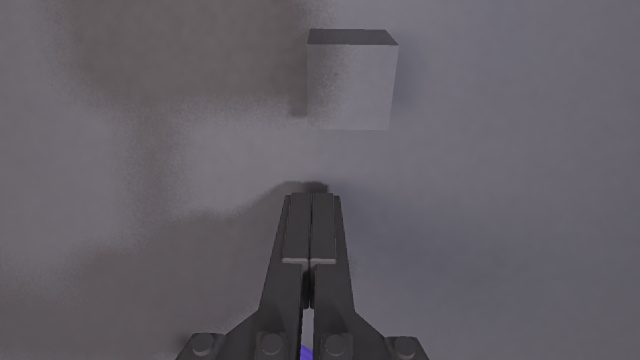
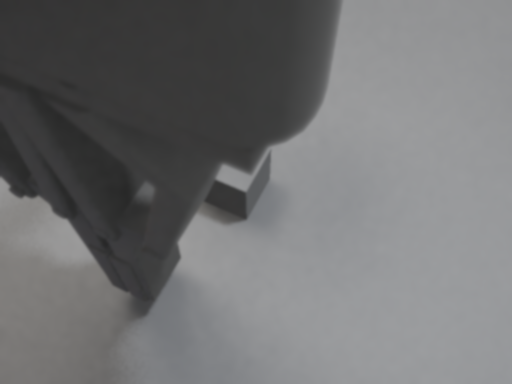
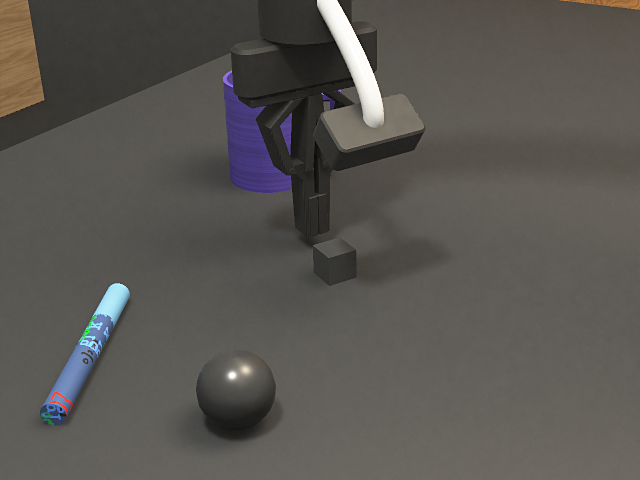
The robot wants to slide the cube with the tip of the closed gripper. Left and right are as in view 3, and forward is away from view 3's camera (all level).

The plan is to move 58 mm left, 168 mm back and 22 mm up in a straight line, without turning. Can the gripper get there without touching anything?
Yes.
